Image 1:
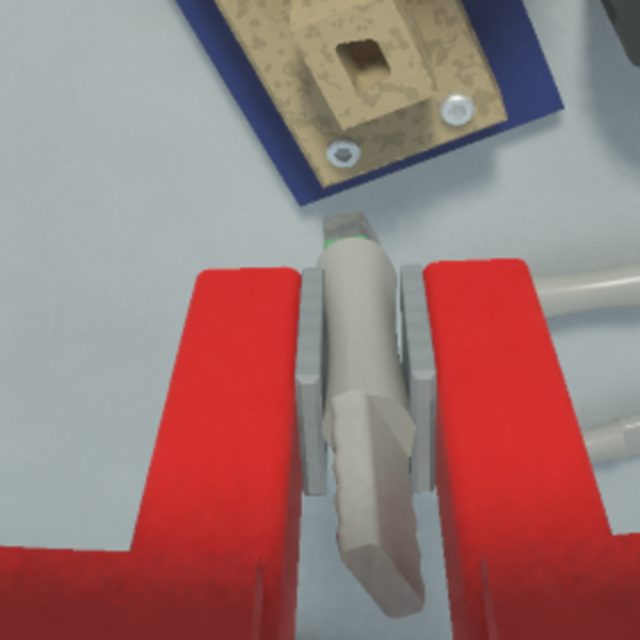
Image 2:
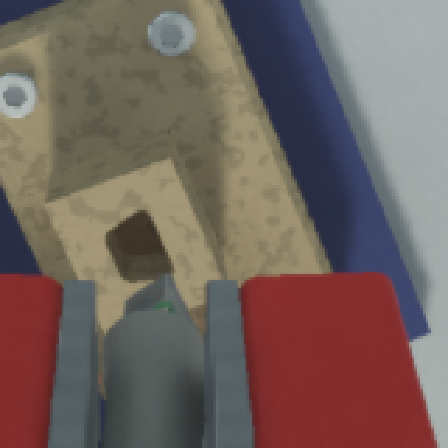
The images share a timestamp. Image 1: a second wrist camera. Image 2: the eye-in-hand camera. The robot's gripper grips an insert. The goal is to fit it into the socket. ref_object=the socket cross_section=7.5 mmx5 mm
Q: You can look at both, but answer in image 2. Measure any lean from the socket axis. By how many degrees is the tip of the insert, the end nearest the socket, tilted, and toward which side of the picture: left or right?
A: 2° to the right
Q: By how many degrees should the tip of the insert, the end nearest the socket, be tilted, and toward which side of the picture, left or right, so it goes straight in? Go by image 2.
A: 2° to the left
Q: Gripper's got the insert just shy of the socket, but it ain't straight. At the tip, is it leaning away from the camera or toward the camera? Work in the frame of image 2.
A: Toward
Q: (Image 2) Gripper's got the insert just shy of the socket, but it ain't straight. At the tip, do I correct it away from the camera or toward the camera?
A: Away
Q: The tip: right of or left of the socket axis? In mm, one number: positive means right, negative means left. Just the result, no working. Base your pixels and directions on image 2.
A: 2.0
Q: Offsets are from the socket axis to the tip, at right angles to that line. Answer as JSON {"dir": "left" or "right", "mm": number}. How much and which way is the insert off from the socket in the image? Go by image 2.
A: {"dir": "right", "mm": 2.0}
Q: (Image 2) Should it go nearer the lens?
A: No
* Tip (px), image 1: (353, 234)
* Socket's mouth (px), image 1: (365, 63)
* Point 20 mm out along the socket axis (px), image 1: (370, 162)
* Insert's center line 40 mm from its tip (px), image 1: (381, 552)
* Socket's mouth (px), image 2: (137, 250)
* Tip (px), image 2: (161, 315)
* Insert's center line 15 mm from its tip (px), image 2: (154, 428)
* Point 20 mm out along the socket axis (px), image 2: (135, 343)
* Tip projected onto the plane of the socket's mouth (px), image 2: (159, 201)
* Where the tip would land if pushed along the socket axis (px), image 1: (349, 100)
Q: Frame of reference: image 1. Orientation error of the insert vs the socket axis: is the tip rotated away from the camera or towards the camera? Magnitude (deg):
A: Away, 5°
